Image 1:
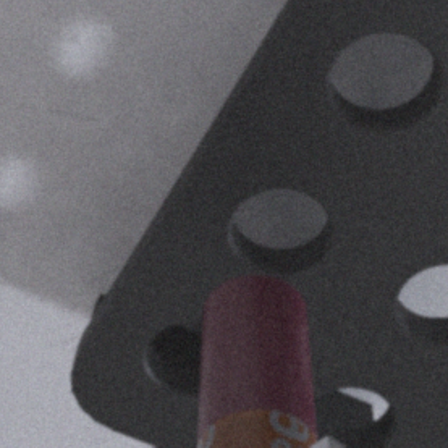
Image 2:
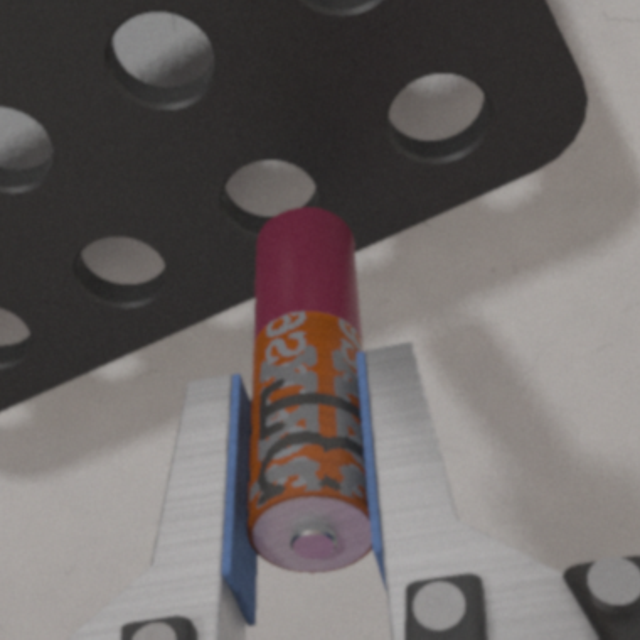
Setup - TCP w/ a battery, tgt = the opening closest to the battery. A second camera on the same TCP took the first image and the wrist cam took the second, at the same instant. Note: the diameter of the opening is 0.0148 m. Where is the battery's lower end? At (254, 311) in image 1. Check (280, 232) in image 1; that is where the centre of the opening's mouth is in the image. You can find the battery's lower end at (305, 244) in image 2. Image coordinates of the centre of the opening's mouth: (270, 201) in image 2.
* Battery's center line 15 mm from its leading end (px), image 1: (256, 400)
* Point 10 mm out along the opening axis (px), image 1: (281, 278)
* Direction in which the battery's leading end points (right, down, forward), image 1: [-0.02, -0.47, 0.88]
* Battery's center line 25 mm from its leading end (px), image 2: (308, 367)
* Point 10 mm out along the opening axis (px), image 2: (270, 242)
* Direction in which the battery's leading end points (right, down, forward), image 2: [0.00, -0.60, 0.80]
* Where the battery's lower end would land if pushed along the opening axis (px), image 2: (303, 193)
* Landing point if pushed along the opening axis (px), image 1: (256, 253)
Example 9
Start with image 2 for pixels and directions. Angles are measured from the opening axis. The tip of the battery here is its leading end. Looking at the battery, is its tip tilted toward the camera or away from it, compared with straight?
away
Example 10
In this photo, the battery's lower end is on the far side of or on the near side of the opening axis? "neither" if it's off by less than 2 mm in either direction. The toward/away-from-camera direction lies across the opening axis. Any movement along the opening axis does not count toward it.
neither
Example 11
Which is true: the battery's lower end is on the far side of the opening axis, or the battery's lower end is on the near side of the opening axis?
Near side
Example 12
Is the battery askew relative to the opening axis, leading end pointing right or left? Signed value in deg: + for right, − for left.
0
